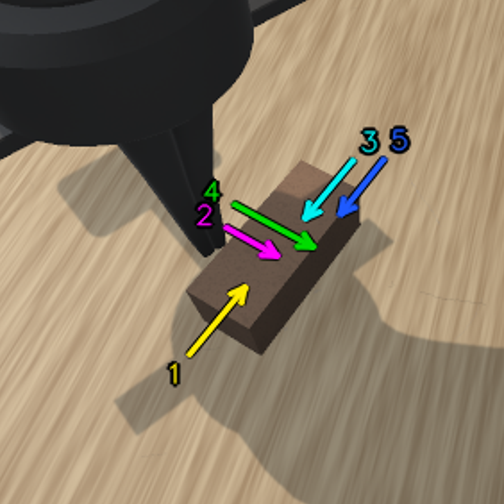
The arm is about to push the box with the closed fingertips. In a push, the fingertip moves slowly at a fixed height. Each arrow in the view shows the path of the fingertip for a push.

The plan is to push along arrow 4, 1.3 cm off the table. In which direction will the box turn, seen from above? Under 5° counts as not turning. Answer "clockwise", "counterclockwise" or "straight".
clockwise
